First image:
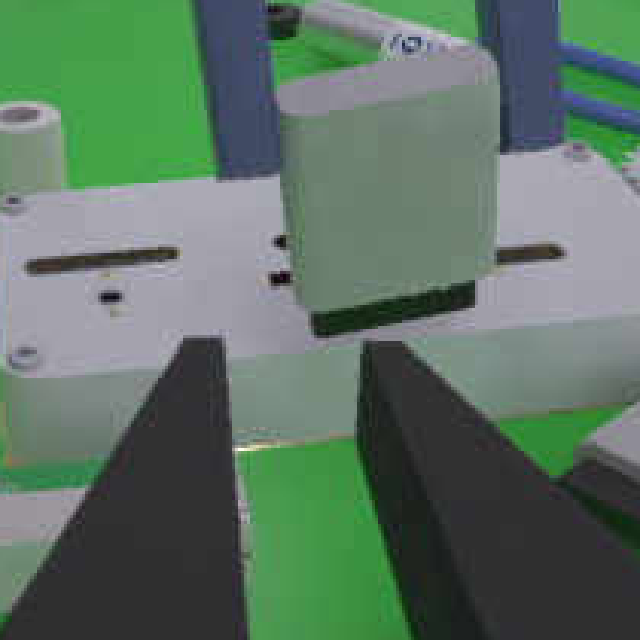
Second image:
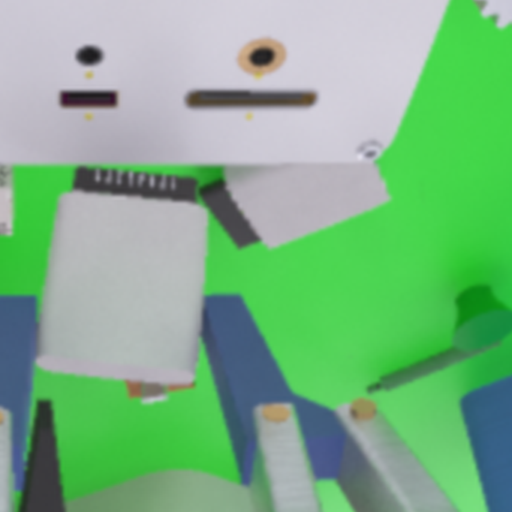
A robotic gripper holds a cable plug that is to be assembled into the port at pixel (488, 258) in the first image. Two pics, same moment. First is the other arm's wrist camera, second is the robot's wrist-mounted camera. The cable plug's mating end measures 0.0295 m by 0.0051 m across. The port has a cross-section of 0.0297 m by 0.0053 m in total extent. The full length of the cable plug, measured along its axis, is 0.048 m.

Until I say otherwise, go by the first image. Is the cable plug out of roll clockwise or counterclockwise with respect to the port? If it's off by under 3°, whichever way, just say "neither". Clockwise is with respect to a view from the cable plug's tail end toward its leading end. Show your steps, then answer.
Across its leading end, its midline runs from [311, 332] to [475, 298]
Matched to the port, that would run from [311, 332] to [475, 298]
So it's rolled about 0°
=> neither
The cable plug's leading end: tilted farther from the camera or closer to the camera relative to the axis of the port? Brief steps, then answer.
If it were straight, the cable plug would be seen about 55° from end-on
It's seen about 47° from end-on
Its tail end leans 55 - 47 = 8° closer to the camera, so its leading end points farther from the camera
=> Farther
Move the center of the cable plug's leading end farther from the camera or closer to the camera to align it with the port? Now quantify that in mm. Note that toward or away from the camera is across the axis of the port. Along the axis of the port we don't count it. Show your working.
The first image: leading end at [393, 315], port at [488, 258]
The second image: leading end at [136, 176], port at [252, 99]
Let g be the gap along the axis, d the offset away from the first image's camera, and s the offset to the right in the first image
s ≈ -15.9 mm
In the first image it looks -11.8 mm out along the axis: 0.85 g + 0.53 d + 0.02 s = -11.8
In the second image it looks 12.4 mm out along the axis: 0.74 g - 0.53 d + 0.42 s = 12.4
Solving: g = 4.8 mm, d = -29.3 mm
=> 29.3 mm farther
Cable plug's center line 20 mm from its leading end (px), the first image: [390, 226]
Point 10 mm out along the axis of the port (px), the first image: [493, 213]
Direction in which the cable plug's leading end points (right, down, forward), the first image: [0.13, 0.74, 0.66]
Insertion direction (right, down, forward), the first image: [0.03, 0.82, 0.57]
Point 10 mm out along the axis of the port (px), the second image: [259, 132]
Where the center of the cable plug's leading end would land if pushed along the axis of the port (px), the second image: [135, 161]
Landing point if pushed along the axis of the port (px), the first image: [391, 336]
